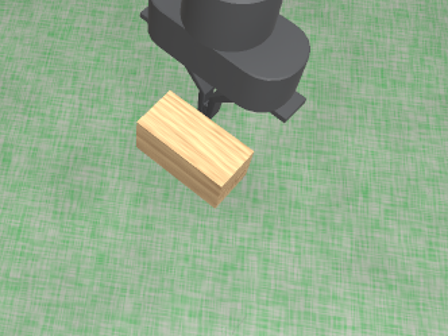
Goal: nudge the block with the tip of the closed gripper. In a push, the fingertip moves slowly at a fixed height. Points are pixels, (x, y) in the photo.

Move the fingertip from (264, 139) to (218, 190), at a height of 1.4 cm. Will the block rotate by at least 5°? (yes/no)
yes
